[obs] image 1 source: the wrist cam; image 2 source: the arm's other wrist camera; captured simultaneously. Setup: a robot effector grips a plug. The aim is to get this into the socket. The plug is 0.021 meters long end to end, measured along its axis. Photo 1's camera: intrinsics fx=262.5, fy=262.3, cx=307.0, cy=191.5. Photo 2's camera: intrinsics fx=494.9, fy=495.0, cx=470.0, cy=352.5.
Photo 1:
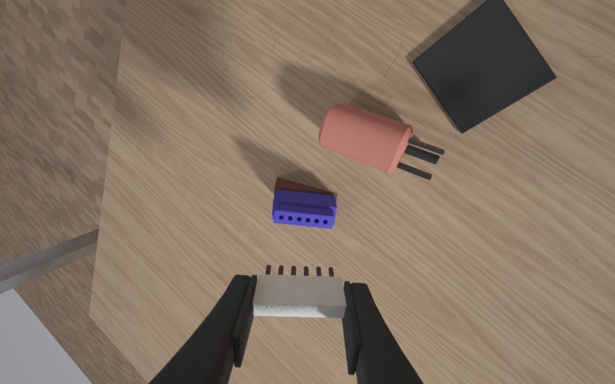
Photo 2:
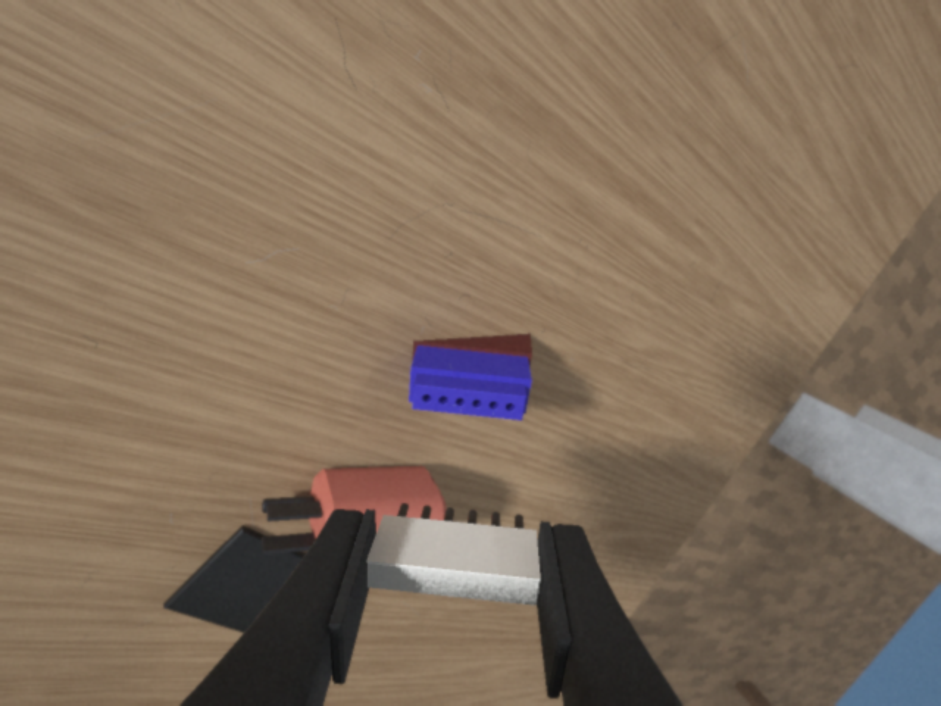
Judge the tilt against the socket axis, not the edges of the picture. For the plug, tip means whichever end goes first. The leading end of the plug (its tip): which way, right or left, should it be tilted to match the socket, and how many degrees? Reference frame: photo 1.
Right, 3°
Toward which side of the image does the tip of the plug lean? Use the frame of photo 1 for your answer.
Left
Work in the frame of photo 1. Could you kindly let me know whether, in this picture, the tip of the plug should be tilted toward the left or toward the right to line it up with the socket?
The tip should be tilted toward the right.
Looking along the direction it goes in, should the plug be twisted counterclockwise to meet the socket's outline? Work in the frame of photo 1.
No.
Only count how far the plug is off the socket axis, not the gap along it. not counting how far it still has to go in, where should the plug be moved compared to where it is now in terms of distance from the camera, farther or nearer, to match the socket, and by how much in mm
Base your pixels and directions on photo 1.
farther, 2.3 mm
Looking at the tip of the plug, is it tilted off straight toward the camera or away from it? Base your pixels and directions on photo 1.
Toward
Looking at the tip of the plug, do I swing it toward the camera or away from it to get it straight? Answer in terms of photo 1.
Away
